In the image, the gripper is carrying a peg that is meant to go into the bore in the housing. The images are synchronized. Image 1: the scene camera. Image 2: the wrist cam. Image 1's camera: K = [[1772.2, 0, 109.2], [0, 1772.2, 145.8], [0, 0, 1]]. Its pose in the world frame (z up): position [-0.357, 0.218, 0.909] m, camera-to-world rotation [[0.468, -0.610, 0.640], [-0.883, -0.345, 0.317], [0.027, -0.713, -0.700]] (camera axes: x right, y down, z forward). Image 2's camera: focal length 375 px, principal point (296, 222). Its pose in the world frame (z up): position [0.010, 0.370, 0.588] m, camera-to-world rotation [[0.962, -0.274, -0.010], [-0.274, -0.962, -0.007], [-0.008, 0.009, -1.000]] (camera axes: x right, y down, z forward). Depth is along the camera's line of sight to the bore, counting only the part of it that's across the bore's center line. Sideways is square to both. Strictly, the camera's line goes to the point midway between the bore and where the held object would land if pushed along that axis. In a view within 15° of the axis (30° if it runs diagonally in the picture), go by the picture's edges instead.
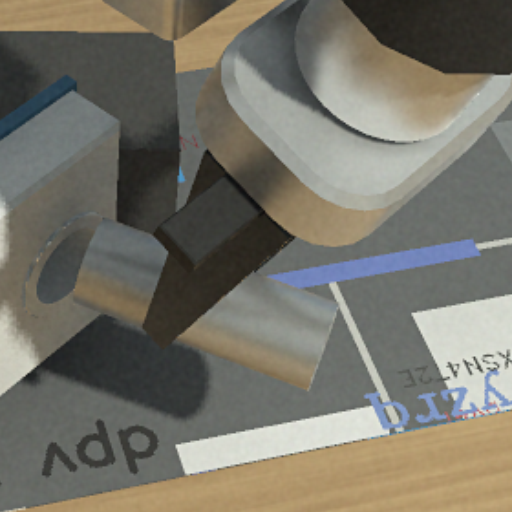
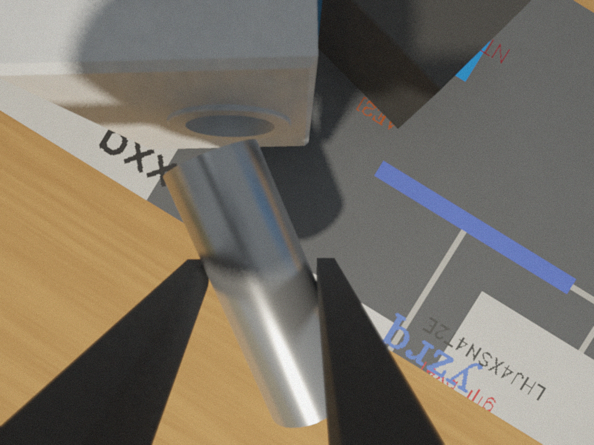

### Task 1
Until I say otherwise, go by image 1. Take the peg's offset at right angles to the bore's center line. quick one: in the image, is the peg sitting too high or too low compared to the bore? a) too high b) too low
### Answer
a
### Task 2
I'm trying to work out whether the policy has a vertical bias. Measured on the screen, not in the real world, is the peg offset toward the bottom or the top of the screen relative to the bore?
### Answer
Top
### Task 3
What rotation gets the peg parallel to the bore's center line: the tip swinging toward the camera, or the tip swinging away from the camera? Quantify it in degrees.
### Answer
Away, 17°
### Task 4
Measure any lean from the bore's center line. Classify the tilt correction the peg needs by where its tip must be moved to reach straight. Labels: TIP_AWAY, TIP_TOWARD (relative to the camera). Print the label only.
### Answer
TIP_AWAY
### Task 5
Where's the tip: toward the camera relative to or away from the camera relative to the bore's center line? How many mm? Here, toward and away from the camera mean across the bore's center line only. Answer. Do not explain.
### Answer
Toward, 15.2 mm
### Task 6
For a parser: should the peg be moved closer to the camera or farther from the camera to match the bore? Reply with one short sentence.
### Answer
It should be moved farther from the camera.
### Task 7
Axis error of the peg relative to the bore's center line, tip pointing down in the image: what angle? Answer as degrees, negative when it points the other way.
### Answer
15
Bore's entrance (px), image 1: (67, 266)
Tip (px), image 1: (90, 260)
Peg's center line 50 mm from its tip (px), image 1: (234, 313)
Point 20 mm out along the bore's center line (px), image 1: (111, 297)
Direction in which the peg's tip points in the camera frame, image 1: [-0.93, -0.33, 0.17]
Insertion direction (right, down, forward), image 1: [-0.74, -0.49, 0.47]
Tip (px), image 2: (211, 159)
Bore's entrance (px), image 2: (230, 127)
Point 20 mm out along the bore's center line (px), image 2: (232, 185)
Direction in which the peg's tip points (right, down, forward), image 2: [-0.39, -0.92, -0.09]
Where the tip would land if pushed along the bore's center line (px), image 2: (210, 114)
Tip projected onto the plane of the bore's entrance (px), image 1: (61, 239)
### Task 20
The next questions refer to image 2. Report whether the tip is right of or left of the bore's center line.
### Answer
Left
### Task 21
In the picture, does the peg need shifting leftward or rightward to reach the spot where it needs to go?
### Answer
It needs shifting rightward.
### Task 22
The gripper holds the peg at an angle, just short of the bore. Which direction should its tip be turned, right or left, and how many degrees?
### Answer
Right, 22 degrees
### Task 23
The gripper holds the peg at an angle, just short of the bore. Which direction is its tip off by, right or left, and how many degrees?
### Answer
Left, 22 degrees
